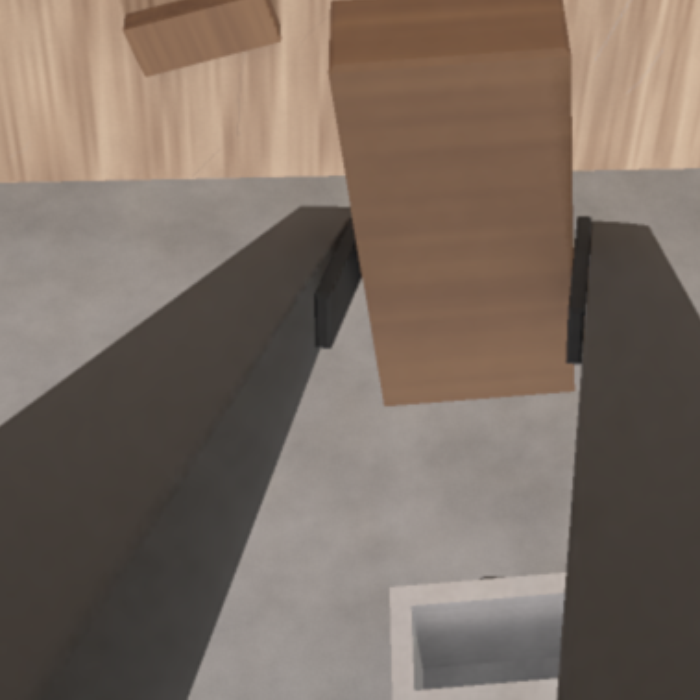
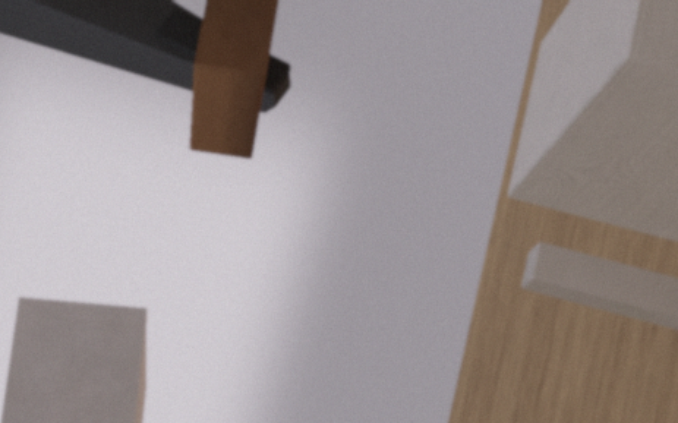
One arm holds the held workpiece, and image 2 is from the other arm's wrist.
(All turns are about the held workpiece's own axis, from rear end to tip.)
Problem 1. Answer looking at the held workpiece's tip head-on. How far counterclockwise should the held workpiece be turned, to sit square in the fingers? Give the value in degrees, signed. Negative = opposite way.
9
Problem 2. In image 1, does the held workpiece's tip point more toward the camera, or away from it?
Away
